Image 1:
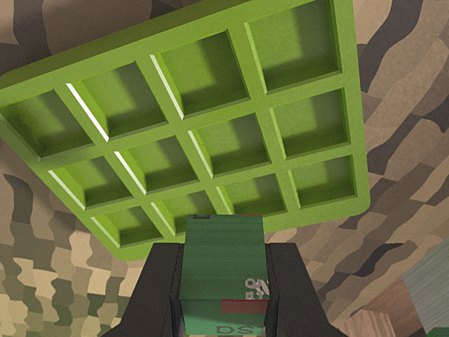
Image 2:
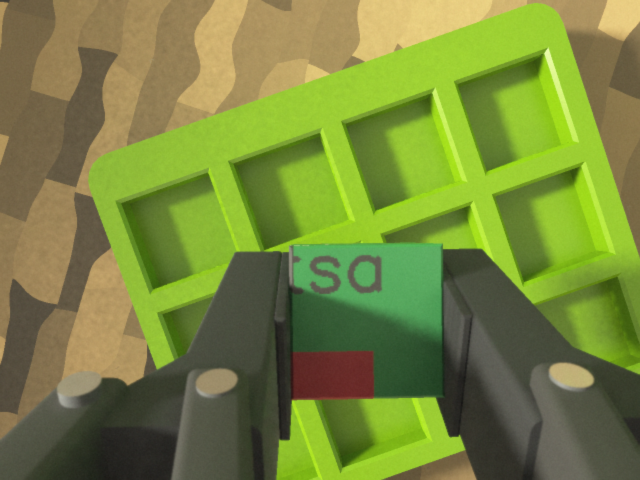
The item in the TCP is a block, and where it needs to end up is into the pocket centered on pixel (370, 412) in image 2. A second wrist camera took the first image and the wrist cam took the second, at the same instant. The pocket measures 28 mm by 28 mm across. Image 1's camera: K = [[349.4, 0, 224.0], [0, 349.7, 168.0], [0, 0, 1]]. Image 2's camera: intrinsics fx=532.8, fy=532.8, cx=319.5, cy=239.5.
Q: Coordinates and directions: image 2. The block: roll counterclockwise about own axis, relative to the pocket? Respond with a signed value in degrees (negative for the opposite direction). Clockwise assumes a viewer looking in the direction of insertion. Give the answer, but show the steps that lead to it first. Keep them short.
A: Across its leading end, its midline runs from (296, 301) to (407, 299)
Matched to the pocket, that would run from (300, 319) to (403, 282)
So it's rolled about 19° clockwise
Answer: -19

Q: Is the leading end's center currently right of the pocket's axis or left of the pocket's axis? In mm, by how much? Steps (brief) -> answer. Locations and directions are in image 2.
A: Leading end at (352, 300), pocket at (370, 412)
Gap along the axis ≈ 42.6 mm
Pushed straight in, it lands at (341, 278)
Its miss has a component of 29.4 px left
Scale that way ≈ 3.26 px/mm
Offset = 29.4 / 3.26 = 9.0 mm
Answer: 9.0 mm left

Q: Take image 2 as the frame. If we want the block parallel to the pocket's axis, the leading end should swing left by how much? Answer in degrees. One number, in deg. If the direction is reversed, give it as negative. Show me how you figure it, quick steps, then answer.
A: Leading end at (352, 300)
30 mm back along its center line: (366, 321)
If it were straight, that would be at (365, 328)
The difference has a component of 1.1 px right
At about 5.93 px/mm, that's 1.1 / 5.93 = 0.2 mm
Its tail end leans asin(0.2 / 30) = 0° that way
Answer: 0

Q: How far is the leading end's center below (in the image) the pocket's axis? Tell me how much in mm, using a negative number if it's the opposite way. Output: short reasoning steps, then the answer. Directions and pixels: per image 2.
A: Leading end at (352, 300), pocket at (370, 412)
Gap along the axis ≈ 42.6 mm
Pushed straight in, it lands at (341, 278)
Its miss has a component of 133.9 px up in the image
Scale that way ≈ 3.23 px/mm
Offset = 133.9 / 3.23 = 41.5 mm
Answer: -41.5

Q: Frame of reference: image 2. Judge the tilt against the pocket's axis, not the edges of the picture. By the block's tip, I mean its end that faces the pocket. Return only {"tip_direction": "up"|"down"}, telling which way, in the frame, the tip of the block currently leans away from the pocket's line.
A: {"tip_direction": "down"}

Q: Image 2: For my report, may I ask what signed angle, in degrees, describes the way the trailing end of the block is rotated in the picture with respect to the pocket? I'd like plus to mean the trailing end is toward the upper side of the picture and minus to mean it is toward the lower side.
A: +2°

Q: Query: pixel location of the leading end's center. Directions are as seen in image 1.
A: (224, 235)

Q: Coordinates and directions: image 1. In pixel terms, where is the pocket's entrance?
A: (202, 78)

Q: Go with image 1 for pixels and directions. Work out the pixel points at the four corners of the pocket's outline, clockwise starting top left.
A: (153, 56), (225, 31), (247, 98), (183, 117)

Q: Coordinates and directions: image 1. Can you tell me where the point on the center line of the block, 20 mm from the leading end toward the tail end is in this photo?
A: (224, 285)

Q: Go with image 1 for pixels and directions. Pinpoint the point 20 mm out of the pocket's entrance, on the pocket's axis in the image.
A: (200, 106)

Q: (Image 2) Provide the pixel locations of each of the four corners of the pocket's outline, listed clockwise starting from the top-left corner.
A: (312, 385), (398, 355), (427, 439), (342, 469)

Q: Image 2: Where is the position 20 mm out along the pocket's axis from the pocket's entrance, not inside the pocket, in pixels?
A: (378, 439)

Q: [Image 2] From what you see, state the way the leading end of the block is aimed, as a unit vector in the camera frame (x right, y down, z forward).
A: [-0.02, 0.00, 1.00]

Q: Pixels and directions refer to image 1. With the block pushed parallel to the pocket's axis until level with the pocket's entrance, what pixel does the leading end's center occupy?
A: (224, 160)

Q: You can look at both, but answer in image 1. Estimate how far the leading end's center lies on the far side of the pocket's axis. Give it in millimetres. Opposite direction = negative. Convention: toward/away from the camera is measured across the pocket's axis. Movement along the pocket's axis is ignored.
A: +41.1

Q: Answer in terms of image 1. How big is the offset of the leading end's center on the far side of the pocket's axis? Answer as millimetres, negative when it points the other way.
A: +41.1

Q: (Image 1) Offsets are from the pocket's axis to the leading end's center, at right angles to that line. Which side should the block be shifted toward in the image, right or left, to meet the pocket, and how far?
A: Left, 10.5 mm

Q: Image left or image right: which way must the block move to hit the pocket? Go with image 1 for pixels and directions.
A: Image left
